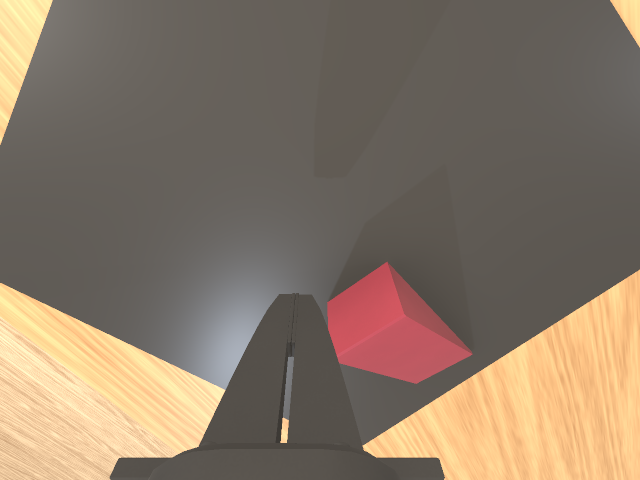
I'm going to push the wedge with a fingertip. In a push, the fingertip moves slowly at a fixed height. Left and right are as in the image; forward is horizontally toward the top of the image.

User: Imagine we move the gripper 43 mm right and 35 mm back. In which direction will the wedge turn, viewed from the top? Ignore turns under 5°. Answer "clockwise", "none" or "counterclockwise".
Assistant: none

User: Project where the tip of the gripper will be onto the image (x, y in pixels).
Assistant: (375, 348)

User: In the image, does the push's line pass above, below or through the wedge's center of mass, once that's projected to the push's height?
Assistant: Through it
